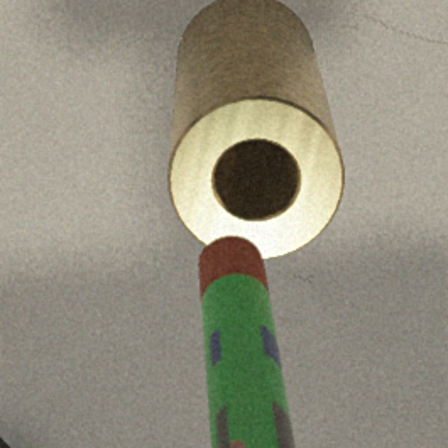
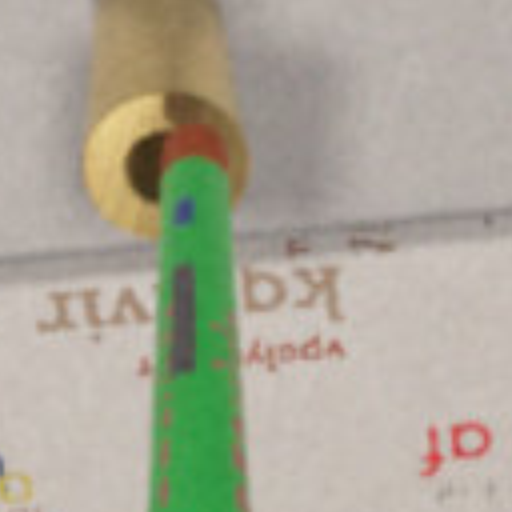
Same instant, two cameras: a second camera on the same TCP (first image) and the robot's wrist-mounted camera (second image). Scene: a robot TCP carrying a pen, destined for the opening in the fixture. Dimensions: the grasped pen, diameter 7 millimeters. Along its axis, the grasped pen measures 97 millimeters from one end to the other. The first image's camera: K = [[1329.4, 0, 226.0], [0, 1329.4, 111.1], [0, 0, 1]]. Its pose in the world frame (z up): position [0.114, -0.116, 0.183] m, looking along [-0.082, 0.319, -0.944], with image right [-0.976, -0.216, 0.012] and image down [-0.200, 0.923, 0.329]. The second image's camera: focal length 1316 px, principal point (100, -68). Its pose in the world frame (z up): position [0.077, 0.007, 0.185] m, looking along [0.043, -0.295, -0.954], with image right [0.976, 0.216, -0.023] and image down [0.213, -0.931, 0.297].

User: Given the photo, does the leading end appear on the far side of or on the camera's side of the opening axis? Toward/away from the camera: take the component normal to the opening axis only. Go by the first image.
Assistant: Far side
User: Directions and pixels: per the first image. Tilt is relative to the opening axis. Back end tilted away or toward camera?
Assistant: away
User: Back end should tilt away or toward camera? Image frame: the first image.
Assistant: toward
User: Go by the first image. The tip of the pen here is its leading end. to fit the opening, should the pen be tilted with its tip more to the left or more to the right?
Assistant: right
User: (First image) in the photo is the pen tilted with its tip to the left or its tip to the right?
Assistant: left
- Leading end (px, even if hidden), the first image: (230, 259)
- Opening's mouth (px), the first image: (256, 180)
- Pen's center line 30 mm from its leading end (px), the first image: (250, 422)
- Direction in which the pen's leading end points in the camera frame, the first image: [-0.05, -0.37, 0.93]
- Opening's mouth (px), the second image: (165, 168)
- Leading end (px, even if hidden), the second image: (195, 149)
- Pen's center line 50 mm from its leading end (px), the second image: (198, 430)
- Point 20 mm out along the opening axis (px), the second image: (170, 259)
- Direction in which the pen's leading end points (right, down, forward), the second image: [0.07, -0.26, 0.96]
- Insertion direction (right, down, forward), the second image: [0.02, -0.30, 0.95]
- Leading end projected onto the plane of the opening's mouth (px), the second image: (192, 120)
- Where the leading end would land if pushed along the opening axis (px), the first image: (229, 231)
